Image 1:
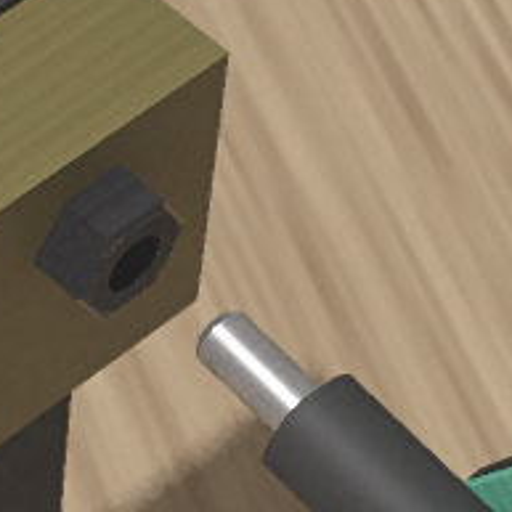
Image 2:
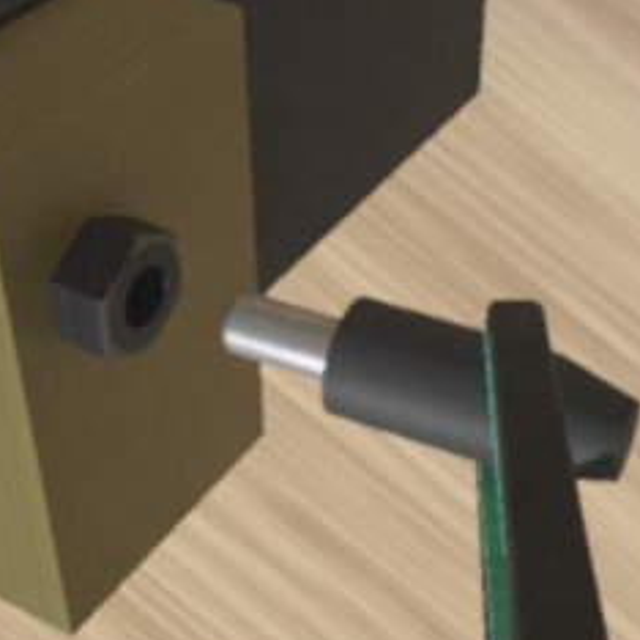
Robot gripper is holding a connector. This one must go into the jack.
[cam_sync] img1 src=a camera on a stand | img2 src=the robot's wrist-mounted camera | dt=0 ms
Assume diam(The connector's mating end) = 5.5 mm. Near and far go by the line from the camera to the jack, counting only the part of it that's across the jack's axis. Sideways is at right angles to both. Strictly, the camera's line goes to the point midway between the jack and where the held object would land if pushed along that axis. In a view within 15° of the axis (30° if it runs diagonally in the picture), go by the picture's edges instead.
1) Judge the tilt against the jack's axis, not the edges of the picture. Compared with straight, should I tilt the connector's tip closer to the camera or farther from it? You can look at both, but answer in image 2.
Farther from the camera.

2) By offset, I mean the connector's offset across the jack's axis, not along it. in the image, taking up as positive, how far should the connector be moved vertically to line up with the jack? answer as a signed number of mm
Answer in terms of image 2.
-1 mm

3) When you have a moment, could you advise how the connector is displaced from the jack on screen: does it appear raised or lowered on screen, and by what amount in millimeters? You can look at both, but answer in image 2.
Raised, 1 mm
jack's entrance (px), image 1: [134, 263]
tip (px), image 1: [213, 328]
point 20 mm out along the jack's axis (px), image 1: [305, 411]
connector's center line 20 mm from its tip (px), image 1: [386, 497]
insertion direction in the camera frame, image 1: [-0.62, -0.54, 0.57]
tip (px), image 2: [232, 319]
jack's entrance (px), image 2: [145, 296]
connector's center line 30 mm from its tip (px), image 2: [562, 421]
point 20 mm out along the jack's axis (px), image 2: [337, 375]
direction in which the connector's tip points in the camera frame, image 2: [-0.92, -0.28, 0.28]
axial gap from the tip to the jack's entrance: 9 mm
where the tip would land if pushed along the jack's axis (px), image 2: [149, 285]
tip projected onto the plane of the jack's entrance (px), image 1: [139, 264]
